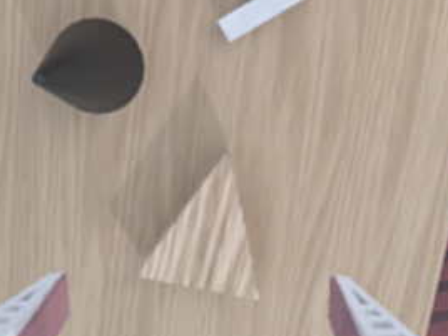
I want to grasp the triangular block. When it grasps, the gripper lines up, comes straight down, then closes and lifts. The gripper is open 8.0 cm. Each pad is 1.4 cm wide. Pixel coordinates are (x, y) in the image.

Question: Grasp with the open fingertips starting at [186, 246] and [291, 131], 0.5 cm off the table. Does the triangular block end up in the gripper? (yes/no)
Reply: no
